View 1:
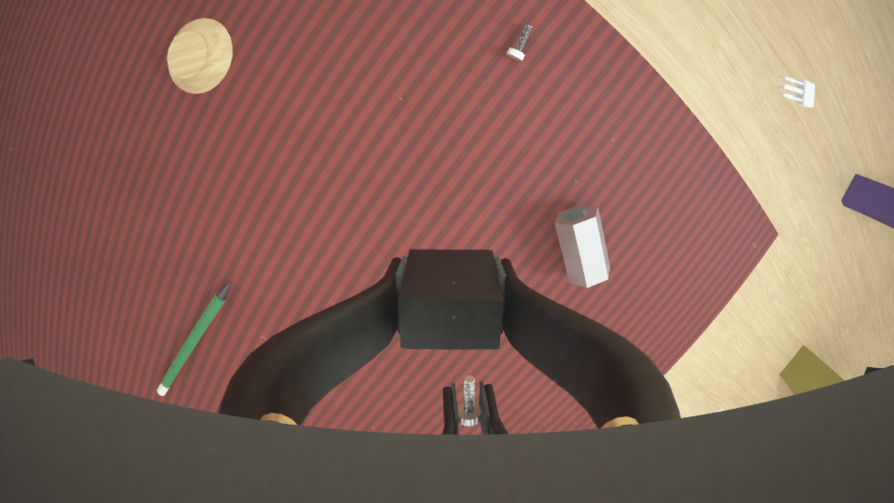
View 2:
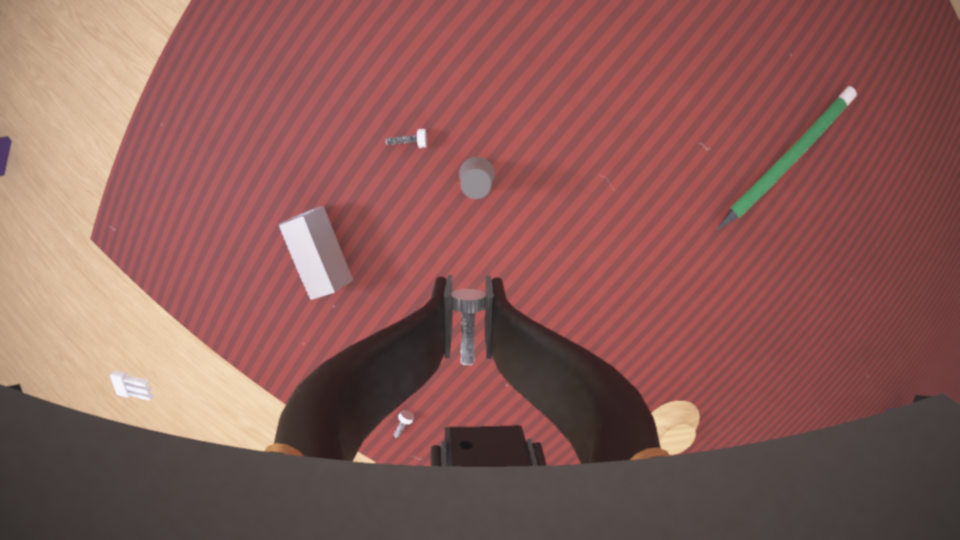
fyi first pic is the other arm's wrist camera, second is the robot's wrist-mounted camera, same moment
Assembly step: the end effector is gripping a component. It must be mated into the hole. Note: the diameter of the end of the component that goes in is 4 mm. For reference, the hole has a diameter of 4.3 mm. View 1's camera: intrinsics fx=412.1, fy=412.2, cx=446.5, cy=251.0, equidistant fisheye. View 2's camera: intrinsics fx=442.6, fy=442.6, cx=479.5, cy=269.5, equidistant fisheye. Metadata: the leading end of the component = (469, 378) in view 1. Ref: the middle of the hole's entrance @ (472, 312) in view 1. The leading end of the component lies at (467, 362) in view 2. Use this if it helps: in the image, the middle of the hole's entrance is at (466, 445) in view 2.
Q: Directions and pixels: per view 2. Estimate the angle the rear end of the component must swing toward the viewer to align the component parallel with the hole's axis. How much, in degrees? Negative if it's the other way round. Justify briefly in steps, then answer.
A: If it were straight, the component would be seen about 60° from end-on
It's seen about 62° from end-on
Its rear end leans 62 - 60 = 2° away from the viewer, so its tip points toward the viewer
So: 2
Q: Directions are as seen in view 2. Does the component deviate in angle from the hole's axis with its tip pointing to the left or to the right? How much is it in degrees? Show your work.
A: Tip at (467, 362)
20 mm back along its center line: (468, 295)
If it were straight, that would be at (470, 296)
The difference has a component of 1.8 px to the left
At about 3.75 px/mm, that's 1.8 / 3.75 = 0.5 mm
Its rear end leans asin(0.5 / 20) = 1° that way, so its tip points to the right
So: 1 degree right
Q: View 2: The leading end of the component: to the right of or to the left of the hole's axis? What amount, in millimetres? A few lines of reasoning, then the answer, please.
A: Tip at (467, 362), hole at (466, 445)
Gap along the axis ≈ 29.0 mm
Pushed straight in, it lands at (464, 440)
Its miss has a component of 1.6 px to the left
Scale that way ≈ 3.19 px/mm
Offset = 1.6 / 3.19 = 0.5 mm
So: 0.5 mm left
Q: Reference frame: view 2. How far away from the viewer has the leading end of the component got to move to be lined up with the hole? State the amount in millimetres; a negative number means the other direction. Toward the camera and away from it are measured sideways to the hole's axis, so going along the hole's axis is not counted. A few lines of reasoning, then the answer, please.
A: View 2: tip at (467, 362), hole at (466, 445)
View 1: tip at (469, 378), hole at (472, 312)
Let g be the gap along the axis, d the offset away from view 2's camera, and s the offset to the right in view 2
s ≈ -0.5 mm
In view 2 it looks 23.5 mm out along the axis: 0.76 g + 0.65 d = 23.5
In view 1 it looks 23.3 mm out along the axis: 0.85 g - 0.52 d + 0.08 s = 23.3
Solving: g = 28.9 mm, d = 2.4 mm
So: -2.4
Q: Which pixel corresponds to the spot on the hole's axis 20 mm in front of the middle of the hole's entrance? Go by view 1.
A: (469, 363)
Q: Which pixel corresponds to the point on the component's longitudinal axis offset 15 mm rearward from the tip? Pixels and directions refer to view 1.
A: (468, 407)
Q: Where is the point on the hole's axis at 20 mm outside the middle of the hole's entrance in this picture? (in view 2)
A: (468, 392)
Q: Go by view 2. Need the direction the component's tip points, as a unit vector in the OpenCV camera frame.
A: [-0.02, 0.96, 0.27]
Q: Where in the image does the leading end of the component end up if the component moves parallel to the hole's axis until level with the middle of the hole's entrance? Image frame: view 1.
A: (472, 308)
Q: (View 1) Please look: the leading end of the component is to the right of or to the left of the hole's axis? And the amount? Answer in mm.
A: 0.1 mm right
